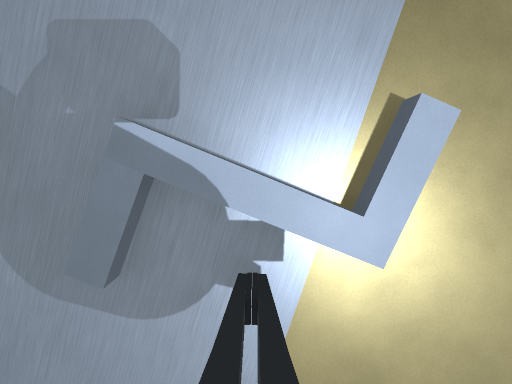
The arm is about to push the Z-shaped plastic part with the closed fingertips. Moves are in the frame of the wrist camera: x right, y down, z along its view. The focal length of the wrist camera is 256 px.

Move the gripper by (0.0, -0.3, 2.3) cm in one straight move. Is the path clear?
No

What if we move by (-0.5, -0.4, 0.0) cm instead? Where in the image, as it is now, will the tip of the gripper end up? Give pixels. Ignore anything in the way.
(241, 276)

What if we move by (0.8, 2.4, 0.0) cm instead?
(269, 335)

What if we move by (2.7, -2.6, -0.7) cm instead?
(313, 229)
